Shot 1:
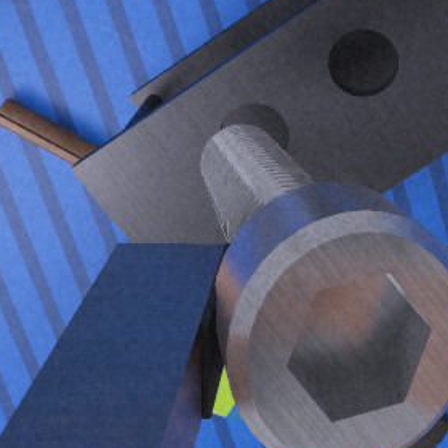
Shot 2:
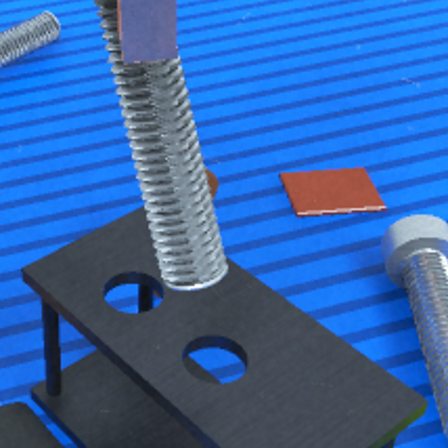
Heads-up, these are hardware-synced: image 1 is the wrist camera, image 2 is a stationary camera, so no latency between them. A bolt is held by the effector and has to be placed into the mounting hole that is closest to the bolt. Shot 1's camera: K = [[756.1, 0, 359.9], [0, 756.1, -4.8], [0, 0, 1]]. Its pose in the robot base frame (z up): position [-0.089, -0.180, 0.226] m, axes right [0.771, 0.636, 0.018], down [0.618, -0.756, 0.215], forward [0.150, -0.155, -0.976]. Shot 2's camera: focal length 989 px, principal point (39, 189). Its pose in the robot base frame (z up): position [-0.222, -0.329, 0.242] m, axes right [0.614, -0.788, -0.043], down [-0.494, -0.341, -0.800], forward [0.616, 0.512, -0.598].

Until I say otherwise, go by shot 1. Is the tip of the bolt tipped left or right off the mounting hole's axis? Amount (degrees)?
Left, 11°
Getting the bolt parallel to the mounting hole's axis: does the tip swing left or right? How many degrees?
Right, 11°
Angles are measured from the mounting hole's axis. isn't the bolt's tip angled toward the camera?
no
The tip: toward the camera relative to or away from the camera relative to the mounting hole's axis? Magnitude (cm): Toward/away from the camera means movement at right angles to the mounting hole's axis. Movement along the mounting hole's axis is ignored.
Toward, 0.62 cm
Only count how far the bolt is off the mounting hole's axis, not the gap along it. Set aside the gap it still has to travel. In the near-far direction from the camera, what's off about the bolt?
It's too near the camera.
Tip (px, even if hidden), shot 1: (238, 161)
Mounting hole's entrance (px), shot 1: (254, 135)
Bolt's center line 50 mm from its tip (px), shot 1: (287, 234)
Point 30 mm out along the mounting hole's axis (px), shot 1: (236, 194)
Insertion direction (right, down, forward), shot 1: [-0.02, -0.22, 0.98]
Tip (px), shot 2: (195, 275)
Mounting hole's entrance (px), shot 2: (215, 358)
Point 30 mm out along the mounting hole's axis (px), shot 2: (223, 269)
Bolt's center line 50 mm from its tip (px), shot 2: (148, 77)
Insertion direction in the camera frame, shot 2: [0.04, 0.80, 0.60]
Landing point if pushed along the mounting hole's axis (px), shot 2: (189, 358)
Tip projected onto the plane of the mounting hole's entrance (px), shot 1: (255, 110)
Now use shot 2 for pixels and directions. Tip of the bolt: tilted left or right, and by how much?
Right by 15°
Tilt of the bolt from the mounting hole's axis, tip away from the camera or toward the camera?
Toward
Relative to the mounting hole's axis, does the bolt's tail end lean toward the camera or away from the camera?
Away
